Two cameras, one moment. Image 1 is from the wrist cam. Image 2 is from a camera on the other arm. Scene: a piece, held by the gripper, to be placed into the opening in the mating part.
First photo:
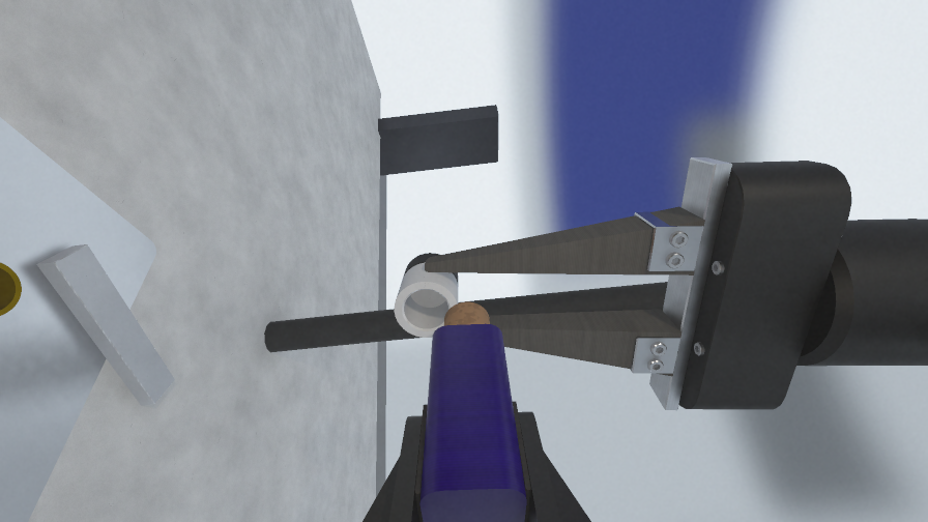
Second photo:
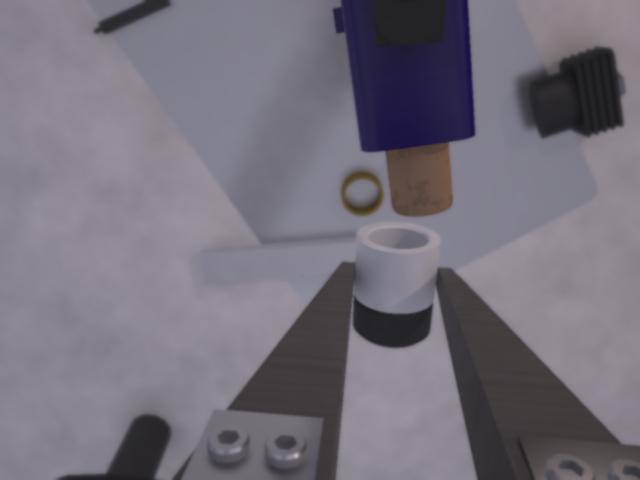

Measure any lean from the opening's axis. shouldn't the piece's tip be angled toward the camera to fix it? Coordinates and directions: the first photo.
no

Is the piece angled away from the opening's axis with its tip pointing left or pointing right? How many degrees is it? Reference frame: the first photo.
Left, 1°

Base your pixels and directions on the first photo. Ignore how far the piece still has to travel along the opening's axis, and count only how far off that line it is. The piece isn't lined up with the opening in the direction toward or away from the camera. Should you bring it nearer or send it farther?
Farther

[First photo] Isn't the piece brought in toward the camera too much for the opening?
Yes

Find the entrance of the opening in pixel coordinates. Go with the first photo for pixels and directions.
[426, 310]

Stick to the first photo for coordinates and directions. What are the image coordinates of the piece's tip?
[466, 318]

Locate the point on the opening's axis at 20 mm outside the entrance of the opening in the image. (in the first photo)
[421, 339]

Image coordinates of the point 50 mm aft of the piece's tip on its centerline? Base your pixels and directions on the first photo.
[471, 458]

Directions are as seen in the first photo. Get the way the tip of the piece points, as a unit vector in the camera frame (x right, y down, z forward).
[-0.02, -0.54, 0.84]

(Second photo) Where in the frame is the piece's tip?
[422, 206]

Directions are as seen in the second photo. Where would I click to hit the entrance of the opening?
[398, 236]

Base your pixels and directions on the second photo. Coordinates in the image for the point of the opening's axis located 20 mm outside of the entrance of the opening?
[403, 170]

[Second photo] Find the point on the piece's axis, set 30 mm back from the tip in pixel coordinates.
[410, 87]

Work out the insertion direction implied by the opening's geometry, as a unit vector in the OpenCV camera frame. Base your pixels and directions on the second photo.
[-0.02, 0.92, 0.38]

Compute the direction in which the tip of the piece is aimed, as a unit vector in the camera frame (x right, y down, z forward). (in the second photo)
[0.16, 0.92, 0.36]

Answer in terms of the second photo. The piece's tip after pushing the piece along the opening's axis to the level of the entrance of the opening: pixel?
[417, 259]

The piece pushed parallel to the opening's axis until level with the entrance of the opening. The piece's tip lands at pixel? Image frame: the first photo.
[466, 298]

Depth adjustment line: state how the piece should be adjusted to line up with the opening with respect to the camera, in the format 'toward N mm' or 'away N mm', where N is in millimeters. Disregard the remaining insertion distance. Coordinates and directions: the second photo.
away 15 mm

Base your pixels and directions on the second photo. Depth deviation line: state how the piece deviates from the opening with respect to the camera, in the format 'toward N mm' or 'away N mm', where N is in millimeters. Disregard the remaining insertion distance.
toward 15 mm
